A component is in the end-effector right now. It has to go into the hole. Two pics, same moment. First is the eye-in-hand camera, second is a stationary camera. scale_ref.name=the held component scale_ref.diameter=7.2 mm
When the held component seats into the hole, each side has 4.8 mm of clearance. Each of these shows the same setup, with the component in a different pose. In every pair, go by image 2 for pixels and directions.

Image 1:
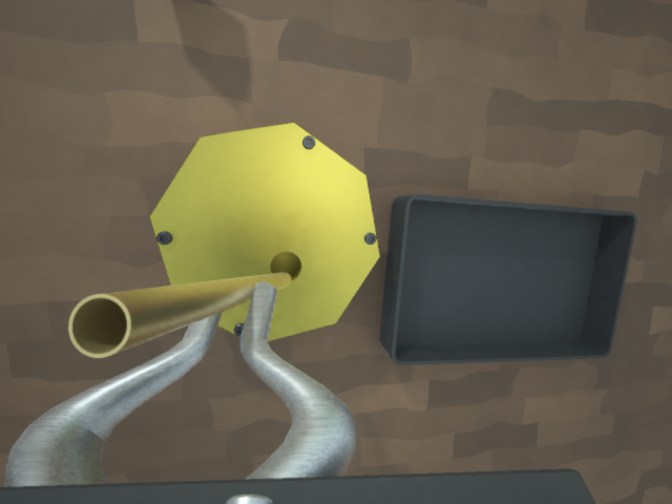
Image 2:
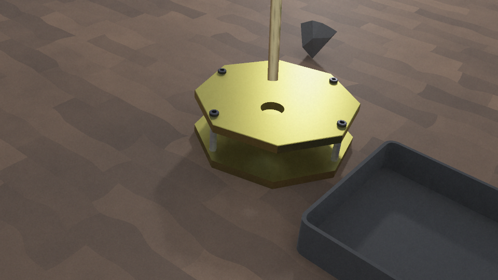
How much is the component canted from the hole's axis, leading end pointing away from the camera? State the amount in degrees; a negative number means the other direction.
-16
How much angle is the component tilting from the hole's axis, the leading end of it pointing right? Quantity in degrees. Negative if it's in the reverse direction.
4
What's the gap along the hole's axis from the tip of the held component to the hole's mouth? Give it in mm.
22.5 mm

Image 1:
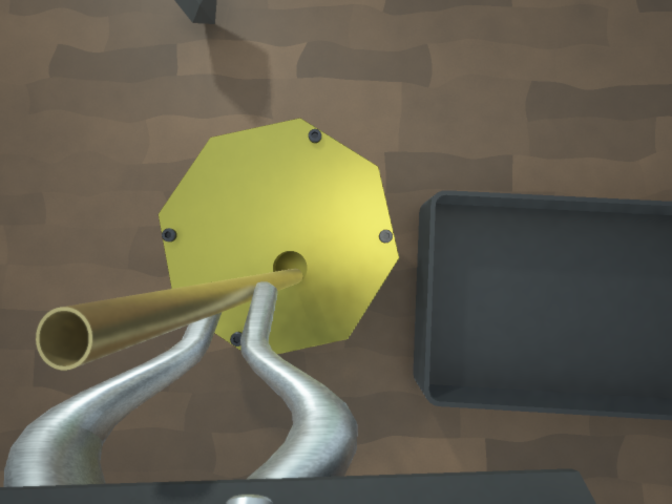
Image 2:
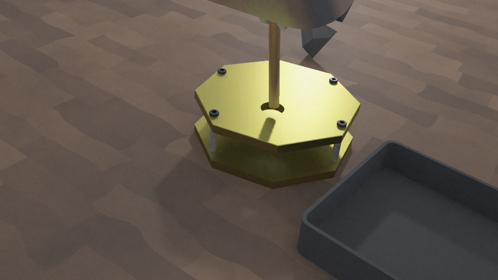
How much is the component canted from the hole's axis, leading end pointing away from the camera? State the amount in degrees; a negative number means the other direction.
-1
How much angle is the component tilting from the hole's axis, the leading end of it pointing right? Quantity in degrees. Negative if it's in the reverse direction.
5
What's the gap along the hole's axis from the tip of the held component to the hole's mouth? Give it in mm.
5.1 mm

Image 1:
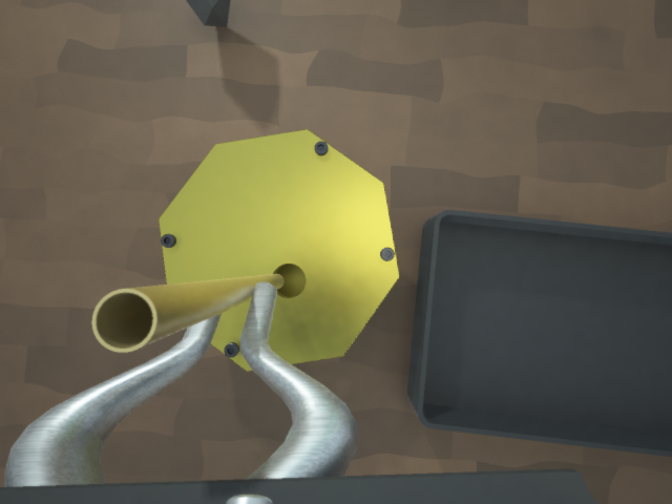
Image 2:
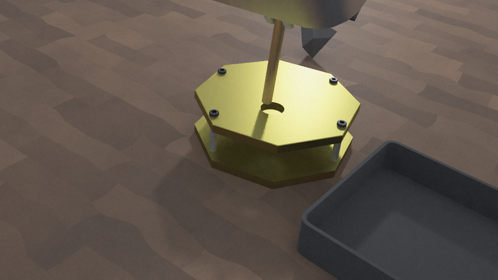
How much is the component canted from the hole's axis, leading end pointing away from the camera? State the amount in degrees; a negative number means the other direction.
1
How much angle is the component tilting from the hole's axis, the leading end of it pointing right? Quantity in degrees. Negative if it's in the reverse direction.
-3
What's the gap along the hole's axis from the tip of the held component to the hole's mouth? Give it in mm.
3.5 mm
